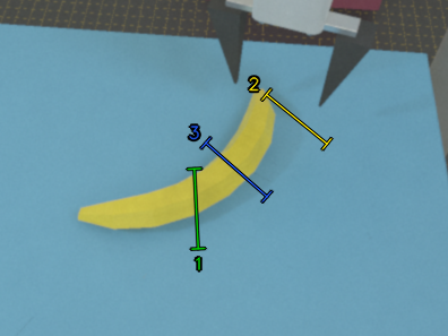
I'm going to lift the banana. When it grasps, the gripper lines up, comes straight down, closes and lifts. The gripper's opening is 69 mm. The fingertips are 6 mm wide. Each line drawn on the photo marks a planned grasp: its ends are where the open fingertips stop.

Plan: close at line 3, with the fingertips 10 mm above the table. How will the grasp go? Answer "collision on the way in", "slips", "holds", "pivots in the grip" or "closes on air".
holds
